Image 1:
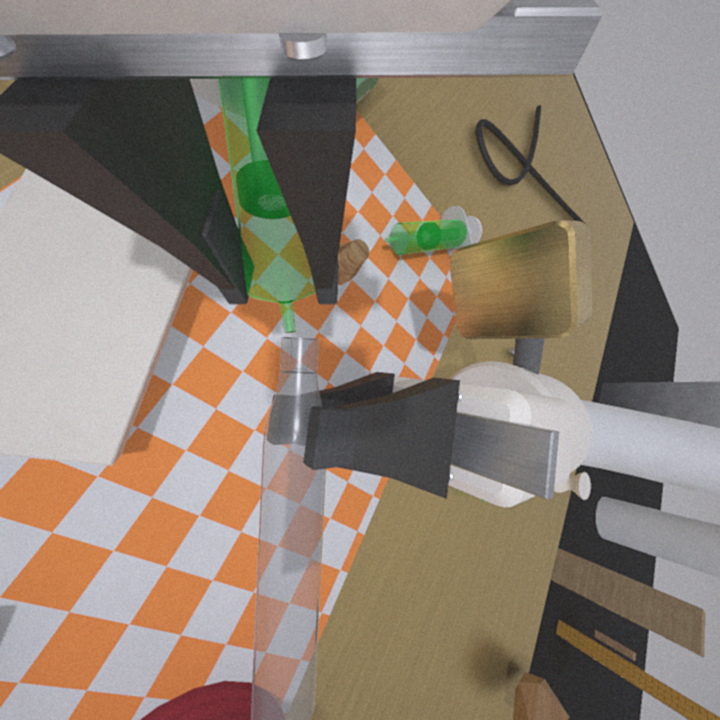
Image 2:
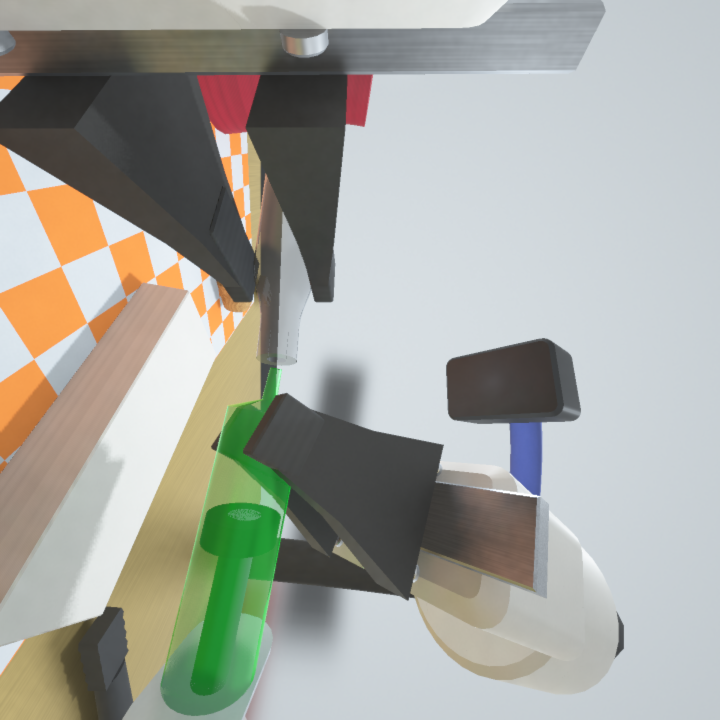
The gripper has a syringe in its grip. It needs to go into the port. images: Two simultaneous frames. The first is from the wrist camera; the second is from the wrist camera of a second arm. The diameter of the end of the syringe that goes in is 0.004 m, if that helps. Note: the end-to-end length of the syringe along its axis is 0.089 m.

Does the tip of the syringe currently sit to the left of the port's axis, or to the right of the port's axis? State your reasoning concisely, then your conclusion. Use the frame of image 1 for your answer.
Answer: Leading end at (290, 332), port at (300, 338)
Gap along the axis ≈ 1.7 mm
Pushed straight in, it lands at (289, 337)
Its miss has a component of 10.5 px to the left
Scale that way ≈ 3.55 px/mm
Offset = 10.5 / 3.55 = 3.0 mm
So: Left
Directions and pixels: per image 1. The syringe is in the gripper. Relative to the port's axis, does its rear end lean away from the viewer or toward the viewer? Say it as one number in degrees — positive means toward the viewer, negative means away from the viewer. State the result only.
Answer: -5
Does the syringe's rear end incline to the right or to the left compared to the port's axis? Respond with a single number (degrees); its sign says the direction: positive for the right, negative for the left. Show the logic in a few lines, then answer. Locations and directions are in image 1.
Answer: Leading end at (290, 332)
50 mm back along its center line: (266, 163)
If it were straight, that would be at (298, 156)
The difference has a component of 32.7 px to the left
At about 3.65 px/mm, that's 32.7 / 3.65 = 9.0 mm
Its rear end leans asin(9.0 / 50) = 10° that way, so its leading end points to the right
So: -10
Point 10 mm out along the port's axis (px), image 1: (302, 304)
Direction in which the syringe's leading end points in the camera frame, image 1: [0.14, 0.99, -0.03]
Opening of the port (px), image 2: (276, 360)
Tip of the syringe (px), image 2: (276, 368)
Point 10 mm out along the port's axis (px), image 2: (273, 396)
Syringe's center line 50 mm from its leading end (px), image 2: (233, 565)
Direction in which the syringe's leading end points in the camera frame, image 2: [0.15, -0.97, 0.19]
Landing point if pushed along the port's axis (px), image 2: (276, 363)
